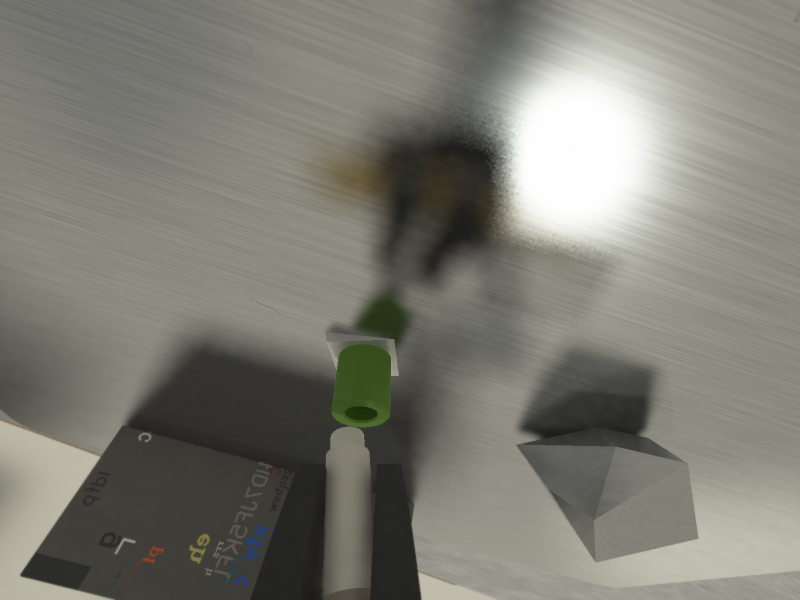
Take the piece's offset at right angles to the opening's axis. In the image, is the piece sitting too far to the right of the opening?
No
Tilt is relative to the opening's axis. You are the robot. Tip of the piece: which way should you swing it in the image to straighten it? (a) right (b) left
a
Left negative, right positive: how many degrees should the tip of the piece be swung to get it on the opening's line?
6°
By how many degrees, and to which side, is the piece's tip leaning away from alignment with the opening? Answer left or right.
6 degrees, left
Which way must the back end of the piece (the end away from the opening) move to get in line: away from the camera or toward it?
Away from the camera
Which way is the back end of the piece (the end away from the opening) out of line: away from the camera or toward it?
Toward it
